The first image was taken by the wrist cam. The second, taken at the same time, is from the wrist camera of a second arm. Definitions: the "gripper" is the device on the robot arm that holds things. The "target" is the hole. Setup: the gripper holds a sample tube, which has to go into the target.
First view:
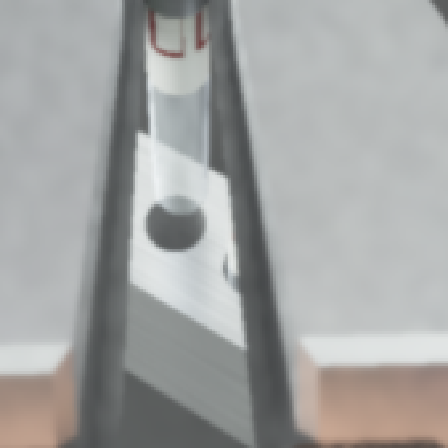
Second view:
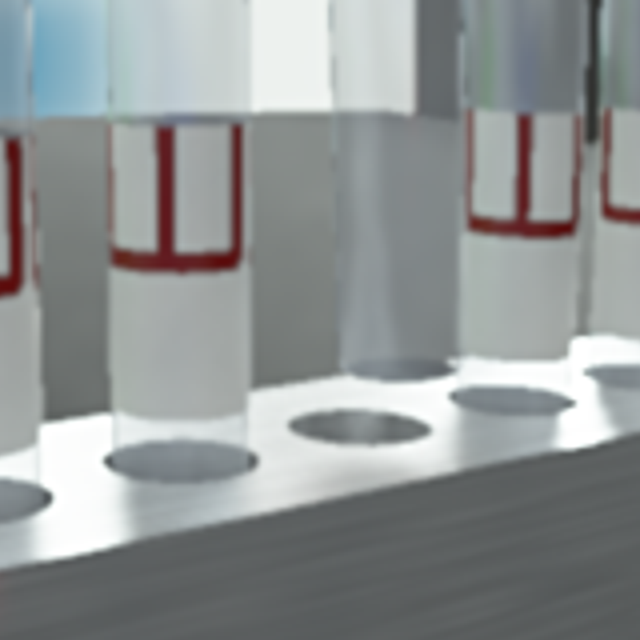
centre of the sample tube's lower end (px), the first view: [181, 192]
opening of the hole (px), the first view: [175, 223]
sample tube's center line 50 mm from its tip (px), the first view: [177, 36]
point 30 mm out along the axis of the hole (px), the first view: [170, 135]
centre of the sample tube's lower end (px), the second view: [401, 370]
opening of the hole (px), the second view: [360, 426]
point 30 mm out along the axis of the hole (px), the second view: [367, 43]
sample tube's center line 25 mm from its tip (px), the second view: [396, 42]
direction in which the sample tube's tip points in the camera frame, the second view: [0.05, 0.94, 0.33]
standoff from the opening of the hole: 5.2 mm
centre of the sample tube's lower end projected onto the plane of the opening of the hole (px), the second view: [399, 435]
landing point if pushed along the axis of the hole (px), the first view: [182, 206]
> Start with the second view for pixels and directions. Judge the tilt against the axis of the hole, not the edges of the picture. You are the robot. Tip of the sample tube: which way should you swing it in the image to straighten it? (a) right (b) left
b
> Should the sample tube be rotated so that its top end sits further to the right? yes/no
yes
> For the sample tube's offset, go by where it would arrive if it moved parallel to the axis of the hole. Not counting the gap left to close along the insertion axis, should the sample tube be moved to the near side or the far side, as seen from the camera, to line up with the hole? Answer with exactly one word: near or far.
far
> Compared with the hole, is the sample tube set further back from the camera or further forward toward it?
Further forward
